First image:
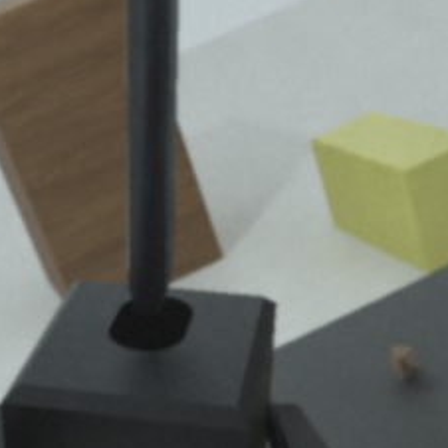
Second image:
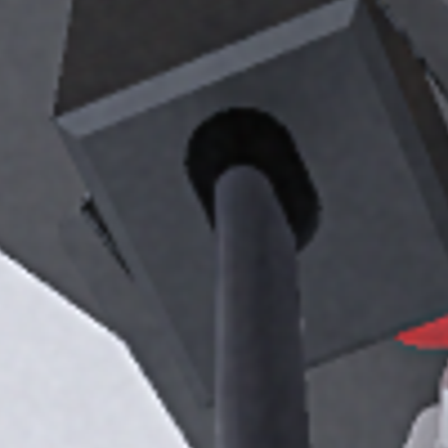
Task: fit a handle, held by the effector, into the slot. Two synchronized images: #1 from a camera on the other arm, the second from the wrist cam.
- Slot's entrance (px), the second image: x=253, y=186
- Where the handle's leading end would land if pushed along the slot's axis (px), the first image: x=150, y=322
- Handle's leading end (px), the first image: x=150, y=304
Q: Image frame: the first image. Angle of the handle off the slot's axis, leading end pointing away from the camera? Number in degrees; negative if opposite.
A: 0
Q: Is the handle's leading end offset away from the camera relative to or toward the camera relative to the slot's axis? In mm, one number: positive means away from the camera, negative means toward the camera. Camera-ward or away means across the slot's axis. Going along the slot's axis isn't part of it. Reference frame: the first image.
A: -0.3
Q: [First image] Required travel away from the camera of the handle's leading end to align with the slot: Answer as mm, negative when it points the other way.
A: 0.3
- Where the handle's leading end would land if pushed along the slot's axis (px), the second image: x=254, y=189
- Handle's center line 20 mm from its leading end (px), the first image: x=152, y=162
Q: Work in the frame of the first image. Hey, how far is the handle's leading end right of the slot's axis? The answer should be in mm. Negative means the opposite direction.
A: -0.1
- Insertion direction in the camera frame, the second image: [-0.02, -0.53, 0.85]
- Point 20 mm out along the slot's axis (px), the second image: x=256, y=279
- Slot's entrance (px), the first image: x=151, y=321
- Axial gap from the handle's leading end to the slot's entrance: 2.9 mm
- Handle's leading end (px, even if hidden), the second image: x=255, y=201
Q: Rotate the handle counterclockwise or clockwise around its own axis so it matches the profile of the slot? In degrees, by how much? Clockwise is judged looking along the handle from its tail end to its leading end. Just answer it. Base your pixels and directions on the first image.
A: 0°
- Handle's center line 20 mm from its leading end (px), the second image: x=258, y=294
